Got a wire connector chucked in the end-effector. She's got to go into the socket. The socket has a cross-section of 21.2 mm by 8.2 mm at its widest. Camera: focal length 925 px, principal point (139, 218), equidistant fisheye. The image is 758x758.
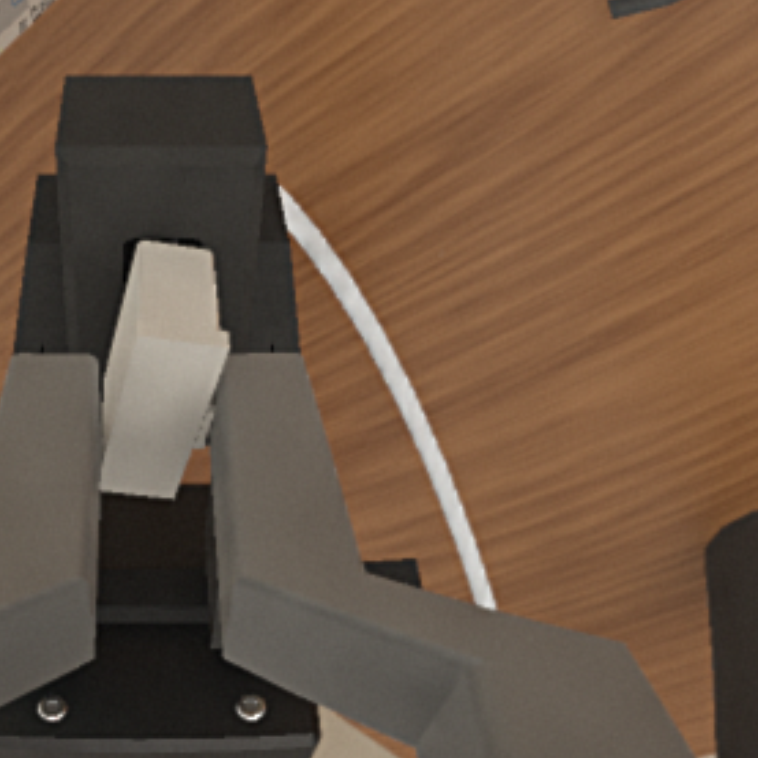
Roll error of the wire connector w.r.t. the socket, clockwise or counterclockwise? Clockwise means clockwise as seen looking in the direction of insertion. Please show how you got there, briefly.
Across its leading end, its midline runs from (119, 314) to (190, 324)
Matched to the socket, that would run from (119, 319) to (191, 319)
So it's rolled about 11° clockwise
=> clockwise
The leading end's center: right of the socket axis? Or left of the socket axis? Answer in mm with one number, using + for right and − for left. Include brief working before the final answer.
Leading end at (155, 319), socket at (161, 316)
Gap along the axis ≈ 2.8 mm
Pushed straight in, it lands at (154, 302)
Its miss has a component of 6.8 px left
Scale that way ≈ 9.36 px/mm
Offset = 6.8 / 9.36 = 0.7 mm
=> -0.7
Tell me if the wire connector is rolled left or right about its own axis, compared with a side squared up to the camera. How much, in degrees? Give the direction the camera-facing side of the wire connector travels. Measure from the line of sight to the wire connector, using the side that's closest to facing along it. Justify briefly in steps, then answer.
Across its leading end, its midline runs from (119, 314) to (190, 324)
Square to the camera, that would run from (119, 320) to (191, 319)
So it's rolled about 13° right
=> right, 13°
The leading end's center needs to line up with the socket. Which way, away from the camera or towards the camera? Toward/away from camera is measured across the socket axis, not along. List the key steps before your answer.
Leading end at (155, 319), socket at (161, 316)
Gap along the axis ≈ 2.8 mm
Pushed straight in, it lands at (154, 302)
Its miss has a component of 14.6 px towards the camera
Scale that way ≈ 6.94 px/mm
Offset = 14.6 / 6.94 = 2.1 mm
=> away
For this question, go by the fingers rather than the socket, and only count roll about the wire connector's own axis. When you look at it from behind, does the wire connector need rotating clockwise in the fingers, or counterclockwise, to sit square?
counterclockwise
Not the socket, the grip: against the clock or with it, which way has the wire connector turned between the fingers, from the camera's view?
with
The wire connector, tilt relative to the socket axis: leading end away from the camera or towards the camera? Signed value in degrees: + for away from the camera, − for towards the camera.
0
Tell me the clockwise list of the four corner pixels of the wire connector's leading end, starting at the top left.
(138, 237), (214, 249), (169, 390), (103, 381)
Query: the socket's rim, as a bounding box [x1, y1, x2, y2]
[122, 238, 204, 384]
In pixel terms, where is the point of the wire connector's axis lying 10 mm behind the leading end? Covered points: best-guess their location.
(156, 390)
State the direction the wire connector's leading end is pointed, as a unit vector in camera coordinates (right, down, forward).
[0.00, -0.59, 0.80]
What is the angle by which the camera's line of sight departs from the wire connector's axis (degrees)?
43°
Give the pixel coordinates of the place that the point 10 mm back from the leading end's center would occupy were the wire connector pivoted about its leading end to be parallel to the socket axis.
(156, 390)
